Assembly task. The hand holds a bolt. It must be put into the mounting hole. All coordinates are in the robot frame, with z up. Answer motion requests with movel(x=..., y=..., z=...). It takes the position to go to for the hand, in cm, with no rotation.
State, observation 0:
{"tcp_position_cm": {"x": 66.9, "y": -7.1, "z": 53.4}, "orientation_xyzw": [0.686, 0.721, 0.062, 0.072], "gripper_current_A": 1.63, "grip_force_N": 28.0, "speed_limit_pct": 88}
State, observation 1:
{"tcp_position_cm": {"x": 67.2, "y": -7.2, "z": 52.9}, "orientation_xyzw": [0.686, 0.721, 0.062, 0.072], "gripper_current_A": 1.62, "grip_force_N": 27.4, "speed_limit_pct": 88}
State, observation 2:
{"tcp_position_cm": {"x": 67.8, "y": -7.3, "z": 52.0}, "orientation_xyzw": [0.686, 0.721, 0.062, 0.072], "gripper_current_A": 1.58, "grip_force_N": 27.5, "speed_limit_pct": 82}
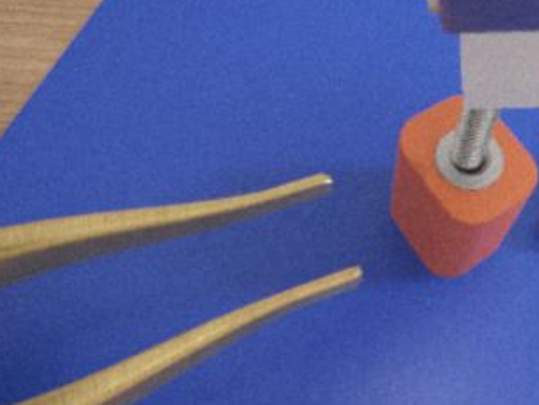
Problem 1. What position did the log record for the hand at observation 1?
{"x": 67.2, "y": -7.2, "z": 52.9}
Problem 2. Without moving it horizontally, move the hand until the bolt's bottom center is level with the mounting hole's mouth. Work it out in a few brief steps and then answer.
Now at {"x": 67.8, "y": -7.3, "z": 52.0}
Move by {"x": 0.0, "y": 0.0, "z": -0.9}
x: 67.8 + 0.0 = 67.8
y: -7.3 + 0.0 = -7.3
z: 52.0 - 0.9 = 51.1
=> movel(x=67.8, y=-7.3, z=51.1)
